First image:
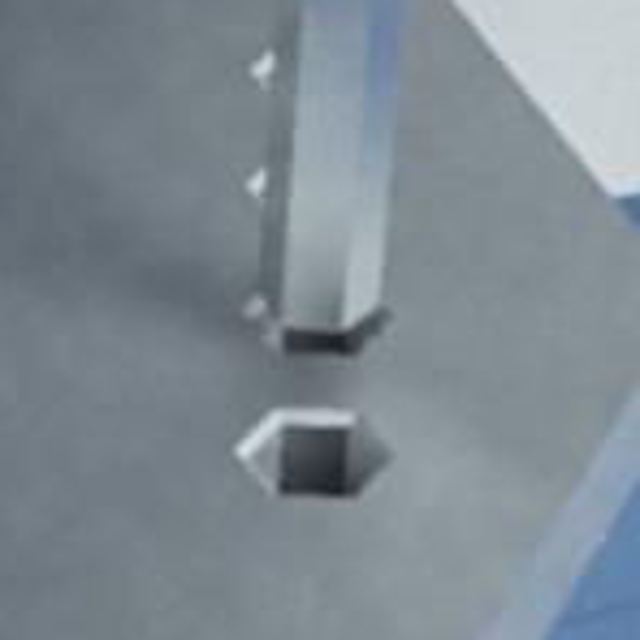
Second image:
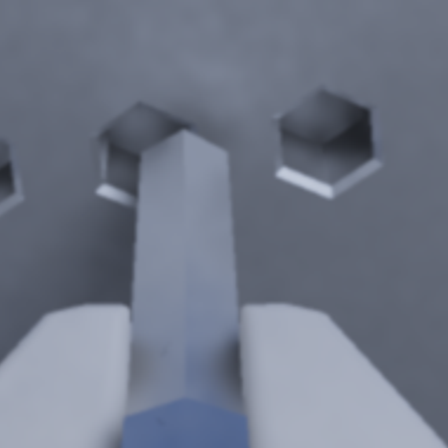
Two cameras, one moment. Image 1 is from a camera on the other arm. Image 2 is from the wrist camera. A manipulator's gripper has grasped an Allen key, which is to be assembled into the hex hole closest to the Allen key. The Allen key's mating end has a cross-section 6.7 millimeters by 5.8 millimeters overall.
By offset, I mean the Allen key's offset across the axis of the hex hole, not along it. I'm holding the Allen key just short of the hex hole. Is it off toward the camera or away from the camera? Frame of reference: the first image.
It's off toward the camera.
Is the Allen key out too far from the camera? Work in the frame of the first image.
No
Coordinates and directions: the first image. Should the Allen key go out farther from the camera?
Yes
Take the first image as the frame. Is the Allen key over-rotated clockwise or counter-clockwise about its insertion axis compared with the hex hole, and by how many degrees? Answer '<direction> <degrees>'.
clockwise 5.7
